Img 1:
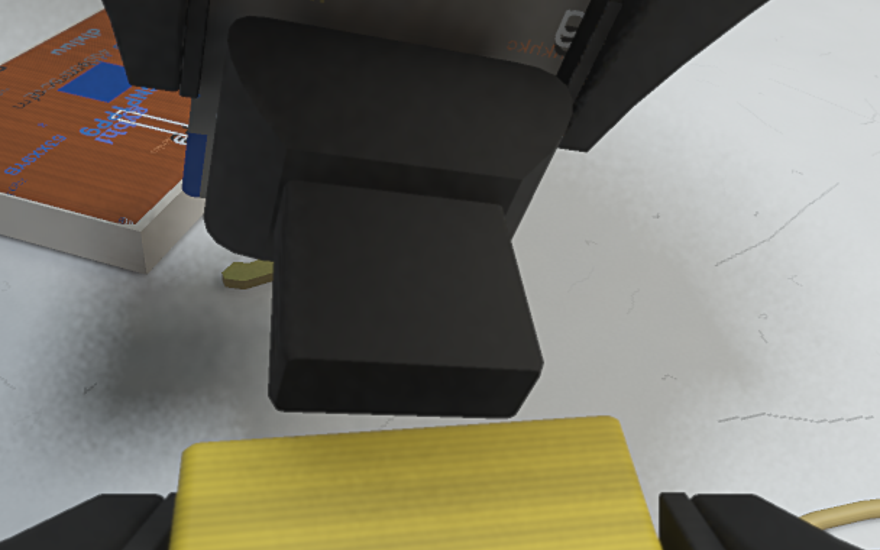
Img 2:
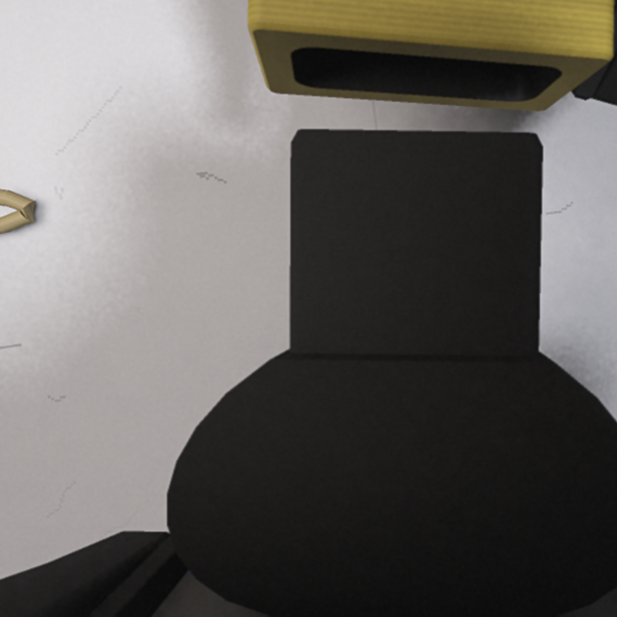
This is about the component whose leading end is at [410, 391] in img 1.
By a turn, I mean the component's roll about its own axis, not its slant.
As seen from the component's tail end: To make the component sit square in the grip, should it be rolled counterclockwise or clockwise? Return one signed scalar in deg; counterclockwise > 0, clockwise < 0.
0
